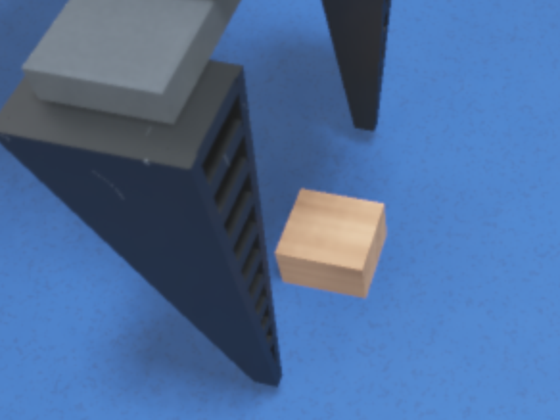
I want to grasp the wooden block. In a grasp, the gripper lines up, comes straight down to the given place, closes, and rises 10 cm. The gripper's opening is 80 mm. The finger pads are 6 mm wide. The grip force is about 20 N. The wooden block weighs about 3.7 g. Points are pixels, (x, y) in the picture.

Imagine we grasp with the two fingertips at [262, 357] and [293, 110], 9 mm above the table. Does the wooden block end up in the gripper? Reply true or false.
false
